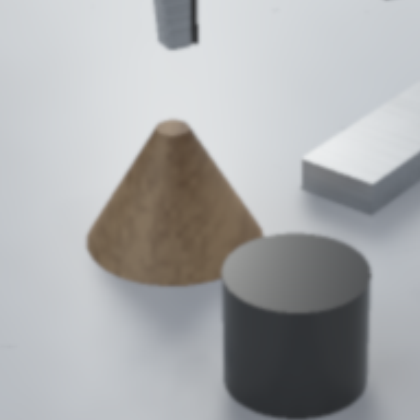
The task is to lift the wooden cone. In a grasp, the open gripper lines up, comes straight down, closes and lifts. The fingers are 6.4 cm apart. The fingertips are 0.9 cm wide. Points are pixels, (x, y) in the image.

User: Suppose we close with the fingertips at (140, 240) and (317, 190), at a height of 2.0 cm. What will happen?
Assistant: The fingers miss it, and close on air.
